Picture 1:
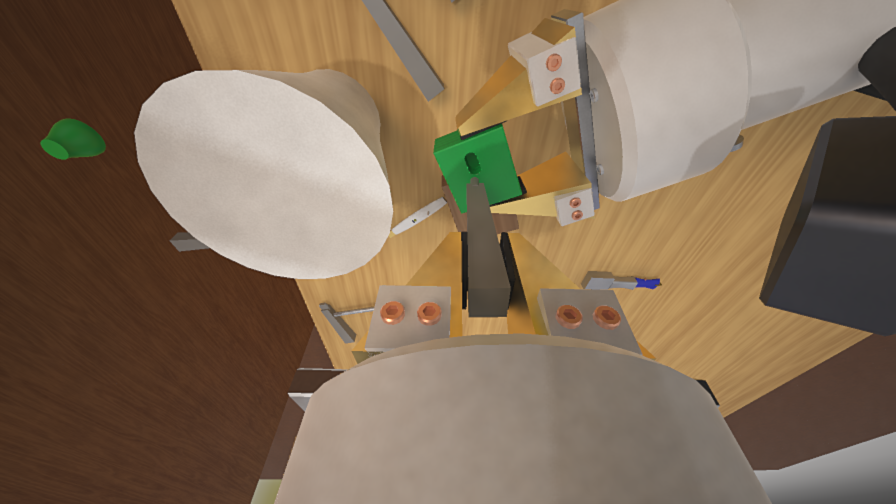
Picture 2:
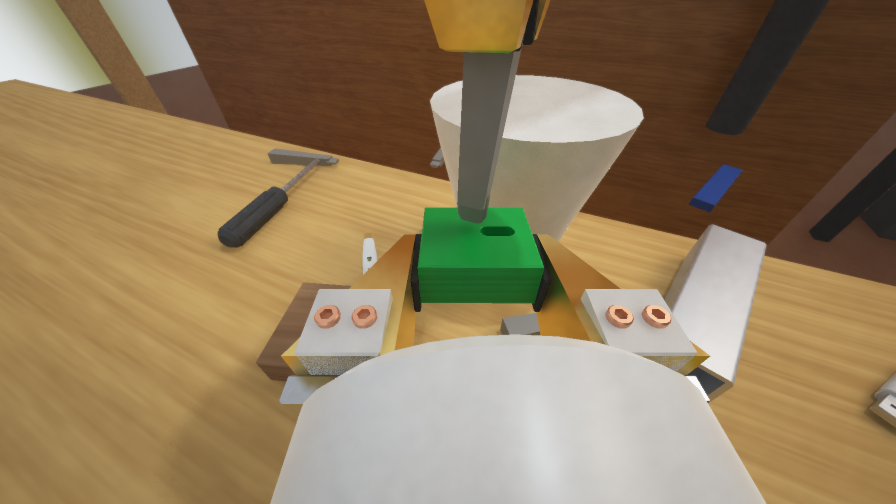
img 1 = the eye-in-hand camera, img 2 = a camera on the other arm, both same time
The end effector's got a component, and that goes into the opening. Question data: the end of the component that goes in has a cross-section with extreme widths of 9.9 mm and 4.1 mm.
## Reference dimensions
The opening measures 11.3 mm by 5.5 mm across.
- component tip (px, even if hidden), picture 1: (474, 184)
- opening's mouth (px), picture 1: (472, 164)
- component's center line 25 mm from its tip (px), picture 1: (477, 212)
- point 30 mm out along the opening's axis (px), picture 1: (475, 200)
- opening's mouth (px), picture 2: (497, 230)
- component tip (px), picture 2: (471, 219)
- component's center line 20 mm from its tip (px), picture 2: (478, 162)
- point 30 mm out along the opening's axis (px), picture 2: (509, 139)
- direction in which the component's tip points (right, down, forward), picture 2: [-0.06, 0.74, 0.67]
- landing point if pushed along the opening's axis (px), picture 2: (470, 226)
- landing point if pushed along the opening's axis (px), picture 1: (473, 181)
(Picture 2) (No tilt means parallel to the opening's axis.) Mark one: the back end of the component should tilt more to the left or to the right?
left
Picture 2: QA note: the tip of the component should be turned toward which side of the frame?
Right
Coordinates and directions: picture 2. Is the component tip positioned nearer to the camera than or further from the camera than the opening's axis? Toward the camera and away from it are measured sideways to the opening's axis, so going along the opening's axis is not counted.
further
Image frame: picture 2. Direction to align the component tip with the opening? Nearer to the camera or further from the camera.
nearer
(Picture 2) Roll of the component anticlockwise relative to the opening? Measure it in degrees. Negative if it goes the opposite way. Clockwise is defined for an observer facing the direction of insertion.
-20
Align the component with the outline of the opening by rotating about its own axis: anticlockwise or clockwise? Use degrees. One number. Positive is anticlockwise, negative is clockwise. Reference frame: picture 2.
20
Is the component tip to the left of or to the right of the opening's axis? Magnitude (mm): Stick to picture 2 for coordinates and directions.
8.9 mm left
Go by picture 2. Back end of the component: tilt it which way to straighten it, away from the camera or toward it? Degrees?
Away from the camera, 2°
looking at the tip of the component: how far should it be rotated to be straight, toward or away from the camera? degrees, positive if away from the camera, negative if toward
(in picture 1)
-4°
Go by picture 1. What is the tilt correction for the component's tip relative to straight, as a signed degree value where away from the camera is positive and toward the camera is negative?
-4°
